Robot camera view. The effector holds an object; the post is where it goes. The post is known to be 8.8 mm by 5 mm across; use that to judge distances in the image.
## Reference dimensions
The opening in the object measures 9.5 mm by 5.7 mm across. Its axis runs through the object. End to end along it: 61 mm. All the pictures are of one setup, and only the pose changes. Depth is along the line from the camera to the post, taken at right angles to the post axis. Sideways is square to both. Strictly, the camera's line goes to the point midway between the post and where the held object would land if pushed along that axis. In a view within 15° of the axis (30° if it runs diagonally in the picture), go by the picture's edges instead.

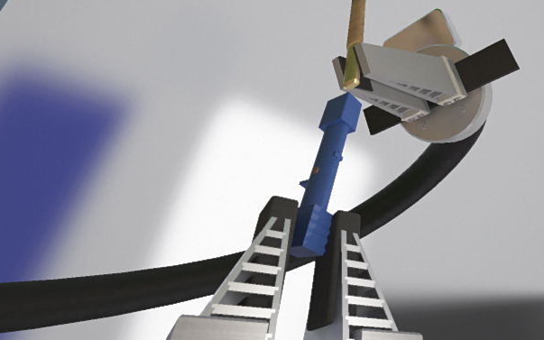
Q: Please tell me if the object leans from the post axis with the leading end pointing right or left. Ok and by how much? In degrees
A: 8.3° right

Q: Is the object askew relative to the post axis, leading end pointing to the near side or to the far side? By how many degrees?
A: 1.5° to the near side

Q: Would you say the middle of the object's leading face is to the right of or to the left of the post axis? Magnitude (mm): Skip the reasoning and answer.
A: 2.1 mm left

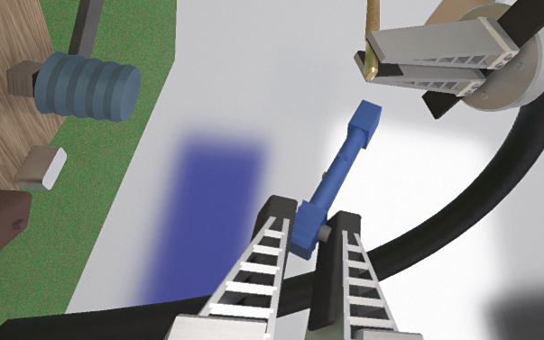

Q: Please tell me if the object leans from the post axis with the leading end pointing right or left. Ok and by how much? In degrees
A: 20.6° right

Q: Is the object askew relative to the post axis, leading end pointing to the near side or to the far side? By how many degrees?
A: 3.0° to the far side

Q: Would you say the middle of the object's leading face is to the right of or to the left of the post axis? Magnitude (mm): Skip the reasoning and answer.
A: 0.6 mm right

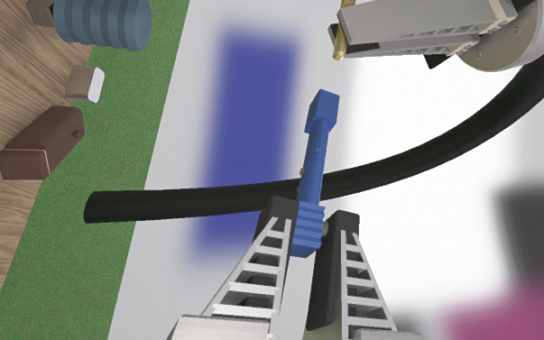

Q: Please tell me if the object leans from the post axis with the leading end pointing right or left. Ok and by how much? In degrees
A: 1.1° left

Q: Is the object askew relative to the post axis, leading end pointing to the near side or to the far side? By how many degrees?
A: 19.9° to the far side

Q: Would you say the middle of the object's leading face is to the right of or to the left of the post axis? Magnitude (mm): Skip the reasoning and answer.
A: 2.6 mm left

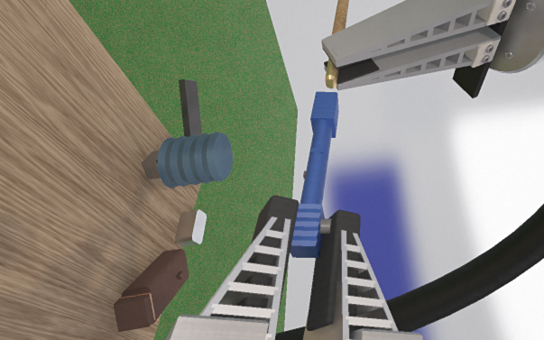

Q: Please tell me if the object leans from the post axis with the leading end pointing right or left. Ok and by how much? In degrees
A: 0.2° right

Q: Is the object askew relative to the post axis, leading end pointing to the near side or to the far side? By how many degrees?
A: 0.0°

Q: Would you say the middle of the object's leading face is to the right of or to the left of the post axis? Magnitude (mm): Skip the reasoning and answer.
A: 0.0 mm

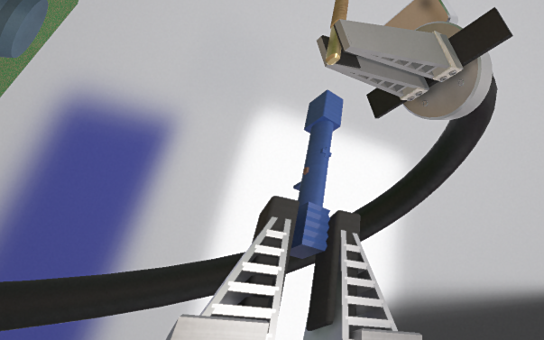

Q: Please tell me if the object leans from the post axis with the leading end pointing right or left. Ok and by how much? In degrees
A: 0.1° right

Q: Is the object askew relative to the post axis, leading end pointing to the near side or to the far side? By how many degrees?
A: 0.1° to the far side

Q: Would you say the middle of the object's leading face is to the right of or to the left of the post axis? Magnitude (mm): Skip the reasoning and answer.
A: 0.2 mm right

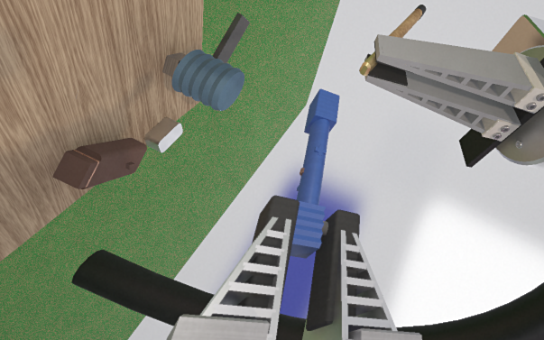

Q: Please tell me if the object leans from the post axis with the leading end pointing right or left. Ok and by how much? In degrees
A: 26.0° left

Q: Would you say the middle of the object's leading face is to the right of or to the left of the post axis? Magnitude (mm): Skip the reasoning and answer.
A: 3.2 mm left

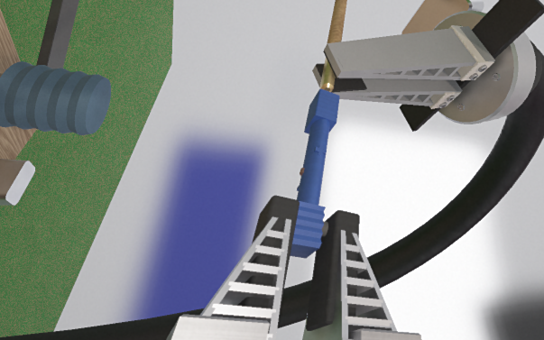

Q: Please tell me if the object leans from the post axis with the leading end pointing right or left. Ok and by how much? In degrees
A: 0.0°

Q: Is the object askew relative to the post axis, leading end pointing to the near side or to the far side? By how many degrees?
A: 0.0°

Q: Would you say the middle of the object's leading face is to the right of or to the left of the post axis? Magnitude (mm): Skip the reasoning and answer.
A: 0.0 mm

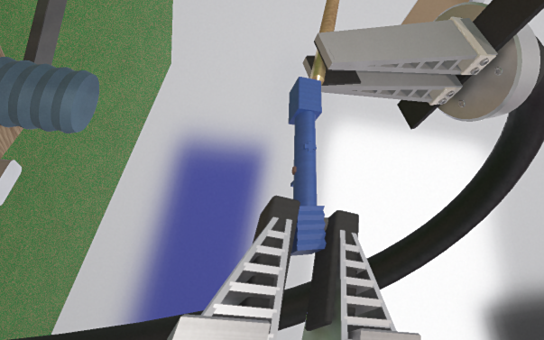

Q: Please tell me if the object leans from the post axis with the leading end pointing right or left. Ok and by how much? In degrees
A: 10.5° left

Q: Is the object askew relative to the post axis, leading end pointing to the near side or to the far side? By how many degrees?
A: 8.9° to the near side

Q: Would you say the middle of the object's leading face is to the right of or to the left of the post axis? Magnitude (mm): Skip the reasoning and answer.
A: 4.2 mm left
